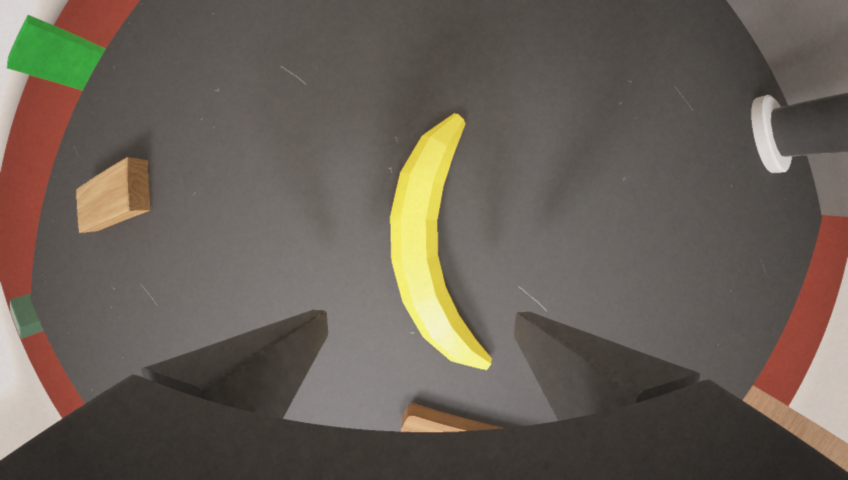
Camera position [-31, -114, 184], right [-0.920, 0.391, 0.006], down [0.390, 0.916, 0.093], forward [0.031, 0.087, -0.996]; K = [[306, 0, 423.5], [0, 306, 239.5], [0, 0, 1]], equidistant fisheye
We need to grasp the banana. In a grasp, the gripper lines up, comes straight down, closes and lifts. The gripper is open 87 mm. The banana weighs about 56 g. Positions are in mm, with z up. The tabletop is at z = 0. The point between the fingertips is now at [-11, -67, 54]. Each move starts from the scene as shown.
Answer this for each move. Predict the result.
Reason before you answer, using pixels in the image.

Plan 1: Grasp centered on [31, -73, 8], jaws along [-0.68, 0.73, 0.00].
Open fingertips: [293, 285] and [419, 342]
Their height above the table: 8 mm
Way in: a finger hits the banana at [433, 342].
Answer: A finger hits the banana on the way in.

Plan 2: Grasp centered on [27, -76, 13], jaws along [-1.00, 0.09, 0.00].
Open fingertips: [295, 327] and [426, 290]
Their height above the table: 13 mm
Way in: a finger hits the banana at [424, 285].
Answer: A finger hits the banana on the way in.
